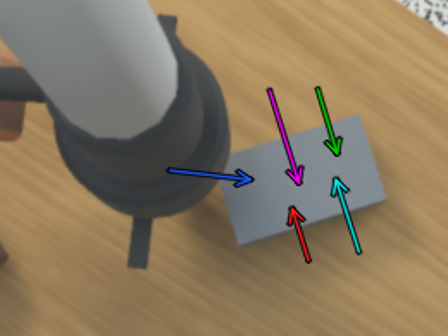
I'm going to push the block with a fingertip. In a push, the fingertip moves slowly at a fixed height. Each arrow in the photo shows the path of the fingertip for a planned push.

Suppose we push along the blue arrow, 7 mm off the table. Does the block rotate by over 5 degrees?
No
